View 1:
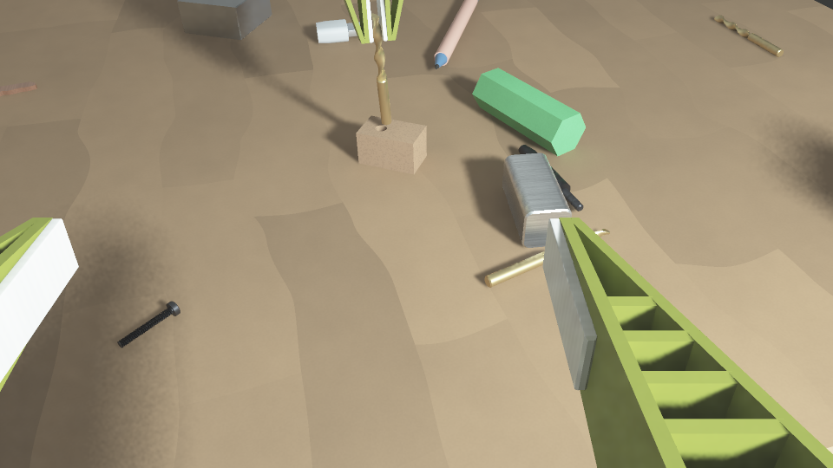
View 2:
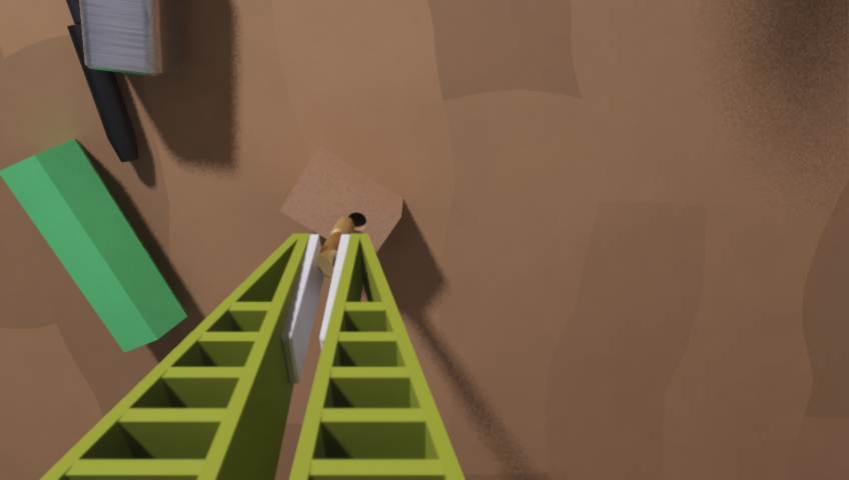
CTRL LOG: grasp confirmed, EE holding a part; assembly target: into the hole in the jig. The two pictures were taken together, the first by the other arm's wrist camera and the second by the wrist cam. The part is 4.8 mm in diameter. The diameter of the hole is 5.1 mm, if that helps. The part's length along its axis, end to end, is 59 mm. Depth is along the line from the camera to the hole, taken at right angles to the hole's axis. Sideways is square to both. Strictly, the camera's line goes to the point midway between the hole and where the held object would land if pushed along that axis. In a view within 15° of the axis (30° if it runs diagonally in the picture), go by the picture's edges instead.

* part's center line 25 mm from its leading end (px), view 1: (382,81)
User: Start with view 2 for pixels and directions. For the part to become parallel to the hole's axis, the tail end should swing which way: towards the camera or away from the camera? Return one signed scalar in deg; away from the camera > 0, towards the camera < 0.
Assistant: 14
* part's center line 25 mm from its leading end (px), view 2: (339,238)
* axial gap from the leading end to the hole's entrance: 2.9 mm
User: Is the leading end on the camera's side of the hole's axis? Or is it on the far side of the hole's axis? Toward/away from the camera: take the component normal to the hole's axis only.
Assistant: far side
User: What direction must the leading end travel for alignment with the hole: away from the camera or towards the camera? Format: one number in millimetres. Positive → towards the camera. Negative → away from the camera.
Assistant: 0.9
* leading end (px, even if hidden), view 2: (345,225)
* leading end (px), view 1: (386,122)
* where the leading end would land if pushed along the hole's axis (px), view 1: (386,127)
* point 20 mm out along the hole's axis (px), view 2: (348,249)
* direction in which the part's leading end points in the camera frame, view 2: [-0.07, -0.15, 0.99]
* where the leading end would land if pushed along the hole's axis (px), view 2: (347,221)
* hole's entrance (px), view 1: (381,128)
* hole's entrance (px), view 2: (357,221)
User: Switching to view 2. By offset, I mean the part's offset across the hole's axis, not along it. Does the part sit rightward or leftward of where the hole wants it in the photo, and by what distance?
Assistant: Leftward, 2.6 mm
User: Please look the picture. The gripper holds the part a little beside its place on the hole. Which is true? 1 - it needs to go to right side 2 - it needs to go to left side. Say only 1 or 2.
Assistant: 1
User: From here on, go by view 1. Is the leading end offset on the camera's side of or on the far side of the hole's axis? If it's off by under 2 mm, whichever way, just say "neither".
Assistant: neither
